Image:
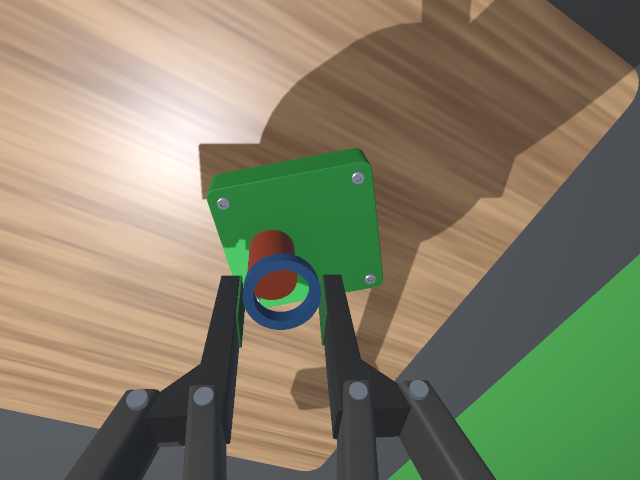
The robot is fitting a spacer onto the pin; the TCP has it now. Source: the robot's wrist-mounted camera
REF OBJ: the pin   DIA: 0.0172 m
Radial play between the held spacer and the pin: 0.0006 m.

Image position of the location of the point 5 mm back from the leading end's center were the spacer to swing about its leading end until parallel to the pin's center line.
(281, 296)
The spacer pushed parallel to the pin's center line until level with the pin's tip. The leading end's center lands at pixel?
(281, 280)
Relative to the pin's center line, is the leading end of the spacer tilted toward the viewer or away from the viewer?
Away
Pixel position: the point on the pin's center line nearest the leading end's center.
(272, 287)
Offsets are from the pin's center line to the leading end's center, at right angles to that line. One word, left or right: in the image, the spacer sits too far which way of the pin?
right
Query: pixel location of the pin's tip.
(272, 280)
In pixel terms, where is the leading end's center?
(281, 287)
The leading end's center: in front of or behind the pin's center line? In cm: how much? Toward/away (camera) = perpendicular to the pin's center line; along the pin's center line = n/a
0.00 cm
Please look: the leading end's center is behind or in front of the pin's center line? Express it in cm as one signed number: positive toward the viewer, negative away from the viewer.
0.00
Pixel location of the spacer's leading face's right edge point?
(318, 286)
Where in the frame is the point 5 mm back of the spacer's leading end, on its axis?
(282, 294)
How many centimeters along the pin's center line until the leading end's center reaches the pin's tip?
0.41 cm
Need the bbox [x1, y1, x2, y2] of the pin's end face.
[246, 259, 297, 300]
